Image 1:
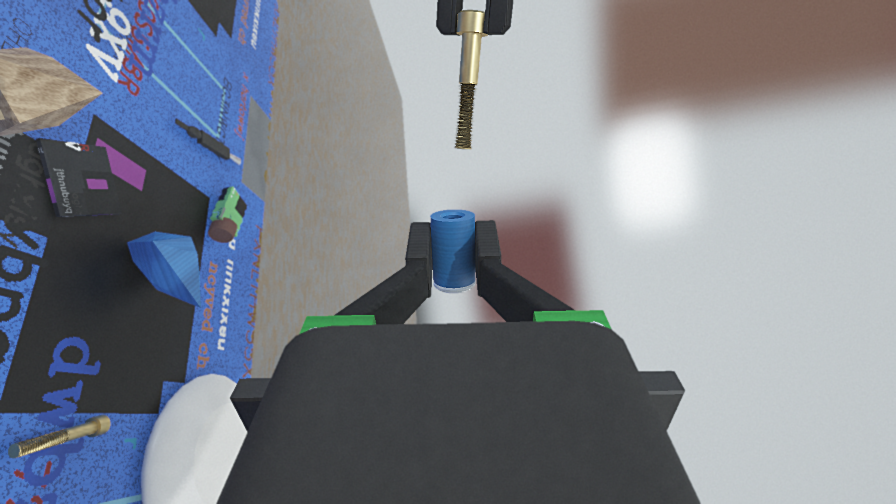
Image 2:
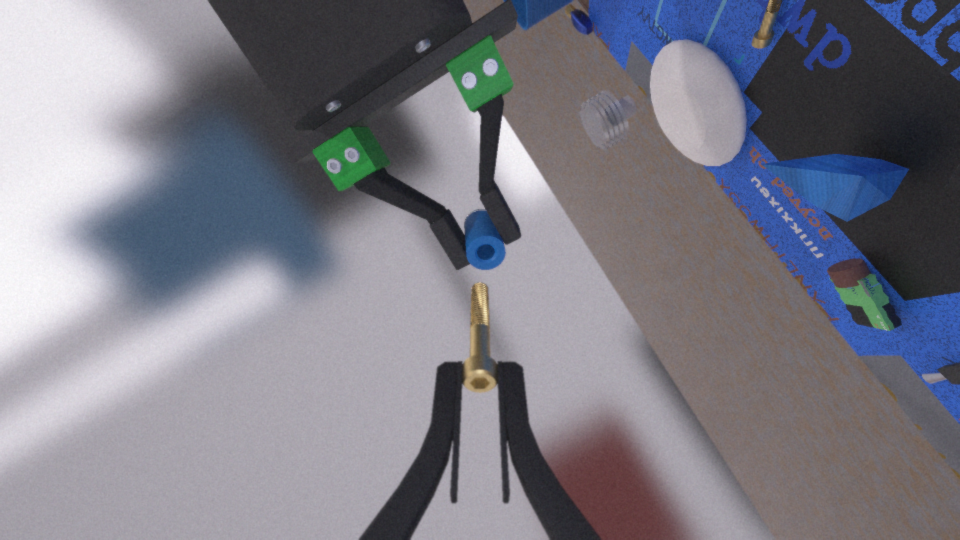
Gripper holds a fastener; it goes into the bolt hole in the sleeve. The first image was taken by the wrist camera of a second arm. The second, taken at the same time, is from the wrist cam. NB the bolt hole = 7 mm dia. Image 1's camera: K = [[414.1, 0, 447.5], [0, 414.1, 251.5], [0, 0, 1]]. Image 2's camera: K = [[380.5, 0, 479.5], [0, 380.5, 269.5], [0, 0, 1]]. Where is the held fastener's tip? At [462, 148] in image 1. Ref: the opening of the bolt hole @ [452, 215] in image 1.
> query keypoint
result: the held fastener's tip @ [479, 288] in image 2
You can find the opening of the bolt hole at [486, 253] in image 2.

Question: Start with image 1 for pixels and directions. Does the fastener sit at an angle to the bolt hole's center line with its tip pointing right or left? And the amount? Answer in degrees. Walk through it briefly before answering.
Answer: Tip at [462, 148]
30 mm back along its center line: [471, 44]
If it were straight, that would be at [461, 43]
The difference has a component of 10.2 px right
At about 3.4 px/mm, that's 10.2 / 3.4 = 3.0 mm
Its tail end leans asin(3.0 / 30) = 6° that way, so its tip points left
Final answer: left, 6°
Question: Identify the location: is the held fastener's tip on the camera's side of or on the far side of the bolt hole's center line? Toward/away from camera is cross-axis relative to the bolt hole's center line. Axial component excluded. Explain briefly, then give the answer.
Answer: Image 1: tip at [462, 148], bolt hole at [452, 215]
Image 2: tip at [479, 288], bolt hole at [486, 253]
Let g be the gap along the axis, d the offset away from image 1's camera, and s the offset to the right in image 1
s ≈ 3.9 mm
In image 1 it looks 21.1 mm out along the axis: 0.96 g + 0.27 d = 21.1
In image 2 it looks 11.4 mm out along the axis: 0.51 g + 0.81 d + 0.29 s = 11.4
Solving: g = 22.4 mm, d = -1.4 mm
Final answer: camera's side
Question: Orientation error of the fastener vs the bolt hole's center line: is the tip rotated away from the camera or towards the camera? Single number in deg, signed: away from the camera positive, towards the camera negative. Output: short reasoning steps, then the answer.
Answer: If it were straight, the fastener would be seen about 83° from end-on
It's seen about 85° from end-on
Its tail end leans 85 - 83 = 2° away from the camera, so its tip points towards the camera
Final answer: -2
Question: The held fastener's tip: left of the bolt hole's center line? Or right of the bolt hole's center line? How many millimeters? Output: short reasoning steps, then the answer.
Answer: Tip at [462, 148], bolt hole at [452, 215]
Gap along the axis ≈ 22.3 mm
Pushed straight in, it lands at [464, 216]
Its miss has a component of 11.4 px right
Scale that way ≈ 2.94 px/mm
Offset = 11.4 / 2.94 = 3.9 mm
Final answer: right, 3.9 mm
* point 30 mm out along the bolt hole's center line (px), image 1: [450, 123]
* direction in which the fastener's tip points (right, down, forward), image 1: [-0.07, 0.94, 0.33]
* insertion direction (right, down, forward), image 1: [0.03, 0.93, 0.36]
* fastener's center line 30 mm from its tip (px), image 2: [479, 358]
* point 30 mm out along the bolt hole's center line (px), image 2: [494, 300]
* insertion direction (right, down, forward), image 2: [-0.07, -0.54, 0.84]
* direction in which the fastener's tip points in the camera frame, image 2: [0.00, -0.60, 0.80]
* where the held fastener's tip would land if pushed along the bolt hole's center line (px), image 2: [475, 255]
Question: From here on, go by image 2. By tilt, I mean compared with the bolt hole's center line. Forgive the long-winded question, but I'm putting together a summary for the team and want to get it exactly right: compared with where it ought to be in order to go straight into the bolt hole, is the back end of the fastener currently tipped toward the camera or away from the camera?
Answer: Away
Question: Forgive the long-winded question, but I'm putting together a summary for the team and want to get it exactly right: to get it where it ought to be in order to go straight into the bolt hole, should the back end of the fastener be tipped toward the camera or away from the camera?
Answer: Toward
